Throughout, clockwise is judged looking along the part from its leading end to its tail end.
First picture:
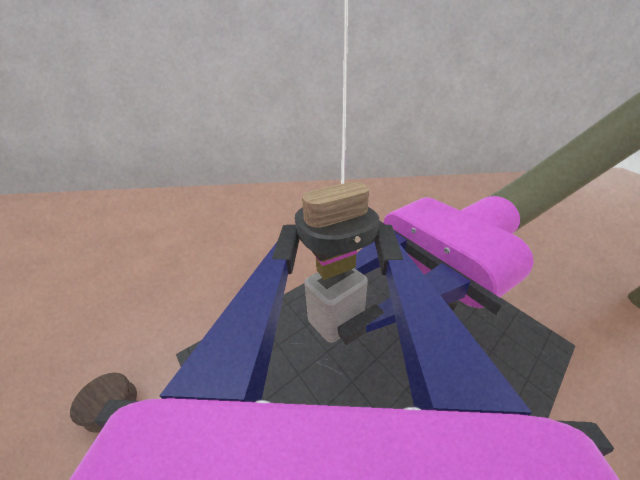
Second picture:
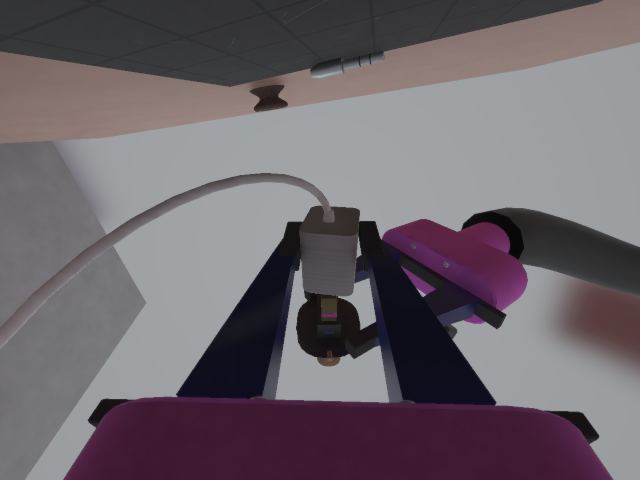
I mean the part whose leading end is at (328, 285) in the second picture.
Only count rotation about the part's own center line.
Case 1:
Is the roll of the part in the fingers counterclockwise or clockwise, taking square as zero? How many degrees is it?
clockwise, 30.1°

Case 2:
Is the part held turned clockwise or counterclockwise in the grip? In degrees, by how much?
clockwise, 30.1°
